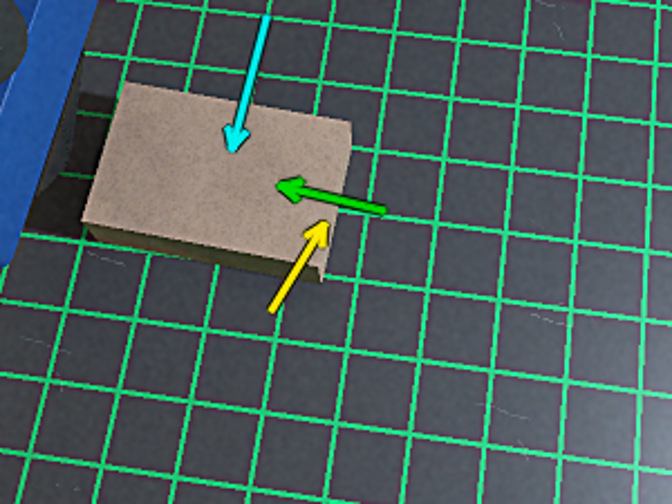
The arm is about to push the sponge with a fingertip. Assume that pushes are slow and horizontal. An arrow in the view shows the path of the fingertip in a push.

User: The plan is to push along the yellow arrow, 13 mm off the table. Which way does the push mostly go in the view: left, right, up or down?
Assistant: up

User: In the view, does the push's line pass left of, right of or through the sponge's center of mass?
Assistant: Right of it

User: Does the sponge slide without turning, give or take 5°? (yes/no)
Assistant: no
